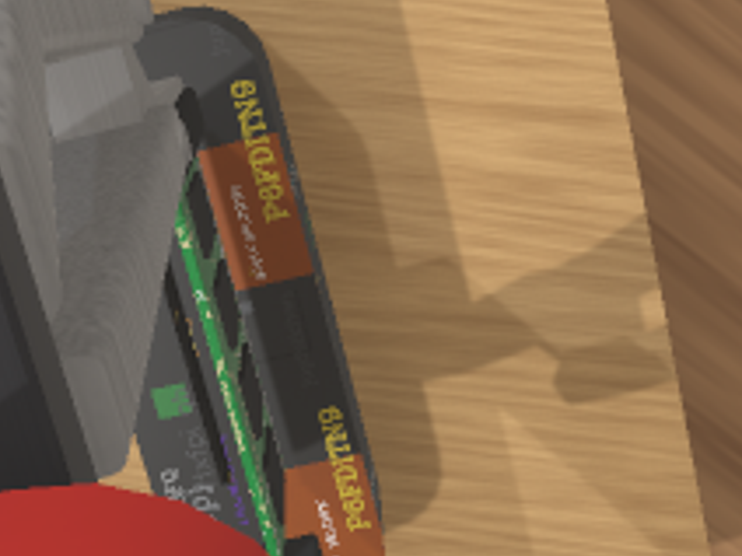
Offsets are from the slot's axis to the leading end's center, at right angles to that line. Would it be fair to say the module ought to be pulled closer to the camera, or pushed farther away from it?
pushed
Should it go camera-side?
No.
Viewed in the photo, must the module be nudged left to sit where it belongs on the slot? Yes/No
Yes
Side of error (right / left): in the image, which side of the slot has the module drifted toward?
Right
